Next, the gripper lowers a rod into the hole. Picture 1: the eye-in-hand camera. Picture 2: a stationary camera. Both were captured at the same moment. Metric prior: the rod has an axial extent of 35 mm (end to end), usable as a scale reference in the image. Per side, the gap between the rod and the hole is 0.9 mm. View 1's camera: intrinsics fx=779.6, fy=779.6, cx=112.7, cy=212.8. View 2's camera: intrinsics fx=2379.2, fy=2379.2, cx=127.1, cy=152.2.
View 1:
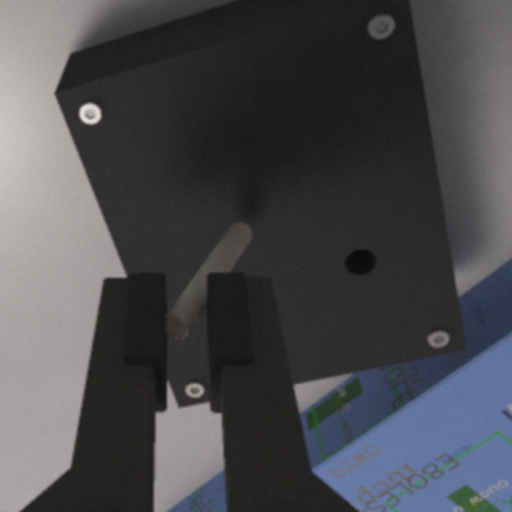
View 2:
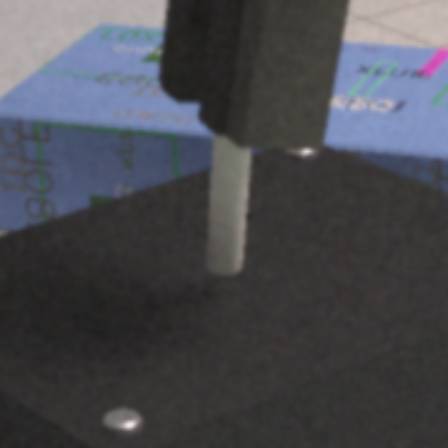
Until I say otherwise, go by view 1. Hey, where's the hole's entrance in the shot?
(360, 262)

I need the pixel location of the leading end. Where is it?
(241, 232)

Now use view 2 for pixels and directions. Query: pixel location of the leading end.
(223, 264)

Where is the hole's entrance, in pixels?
(228, 218)

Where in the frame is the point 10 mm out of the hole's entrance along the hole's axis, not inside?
(224, 152)

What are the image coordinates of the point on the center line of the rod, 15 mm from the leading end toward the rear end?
(230, 179)

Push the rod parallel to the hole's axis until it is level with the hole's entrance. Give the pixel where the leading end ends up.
(225, 297)

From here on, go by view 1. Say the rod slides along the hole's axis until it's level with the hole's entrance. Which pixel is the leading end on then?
(239, 220)

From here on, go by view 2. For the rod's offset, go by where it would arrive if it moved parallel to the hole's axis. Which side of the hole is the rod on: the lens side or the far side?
the lens side

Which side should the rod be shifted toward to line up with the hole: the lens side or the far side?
the far side

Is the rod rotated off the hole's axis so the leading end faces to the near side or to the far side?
far side

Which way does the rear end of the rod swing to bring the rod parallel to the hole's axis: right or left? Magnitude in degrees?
5° left

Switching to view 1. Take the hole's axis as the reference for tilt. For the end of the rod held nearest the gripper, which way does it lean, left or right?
left

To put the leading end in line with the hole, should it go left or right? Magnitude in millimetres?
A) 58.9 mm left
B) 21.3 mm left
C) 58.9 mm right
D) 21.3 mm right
D

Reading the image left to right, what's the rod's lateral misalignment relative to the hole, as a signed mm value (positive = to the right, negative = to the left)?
-21.3 mm
